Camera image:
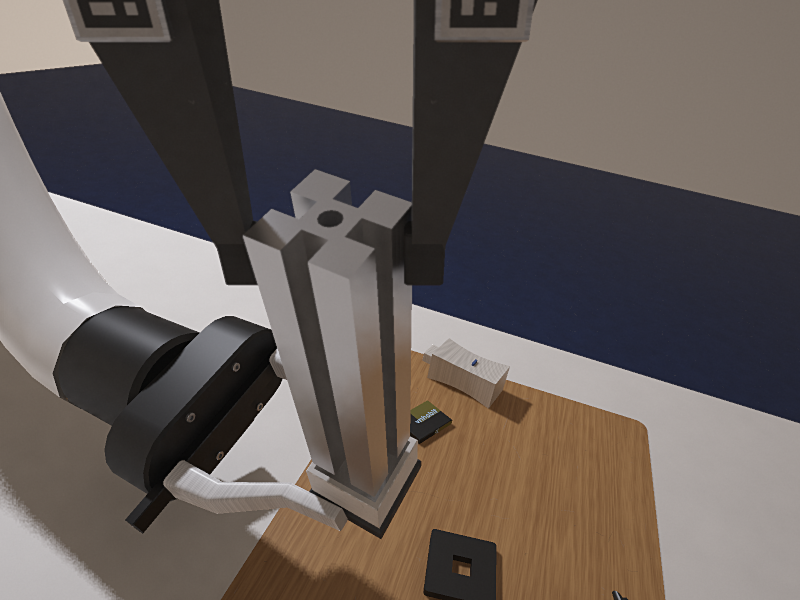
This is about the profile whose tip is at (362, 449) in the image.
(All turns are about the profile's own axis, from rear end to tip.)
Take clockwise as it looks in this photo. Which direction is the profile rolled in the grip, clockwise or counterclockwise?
Clockwise
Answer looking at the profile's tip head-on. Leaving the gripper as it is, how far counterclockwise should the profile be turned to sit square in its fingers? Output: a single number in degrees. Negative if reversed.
-29
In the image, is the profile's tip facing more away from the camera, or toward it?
Away
